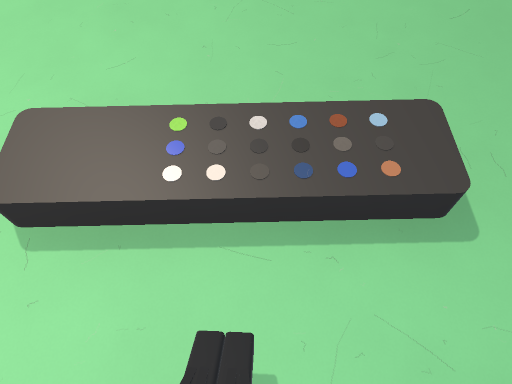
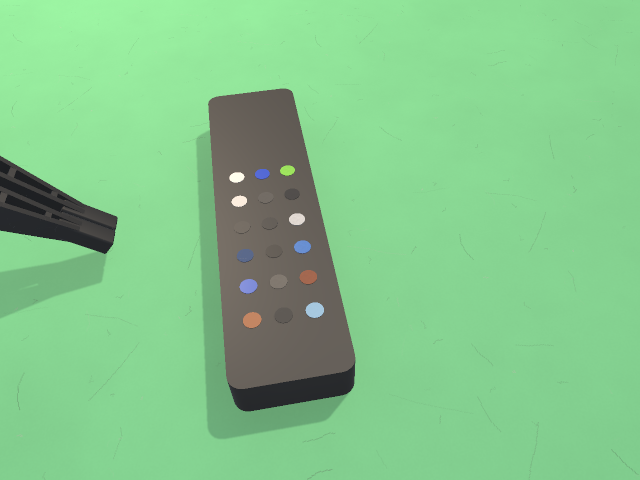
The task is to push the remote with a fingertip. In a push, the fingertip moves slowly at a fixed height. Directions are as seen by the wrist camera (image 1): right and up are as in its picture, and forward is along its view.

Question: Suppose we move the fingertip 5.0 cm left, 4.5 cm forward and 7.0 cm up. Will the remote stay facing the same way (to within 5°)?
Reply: No.

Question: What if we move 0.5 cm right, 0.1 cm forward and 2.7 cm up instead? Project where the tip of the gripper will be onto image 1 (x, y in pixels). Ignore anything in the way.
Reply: (243, 250)
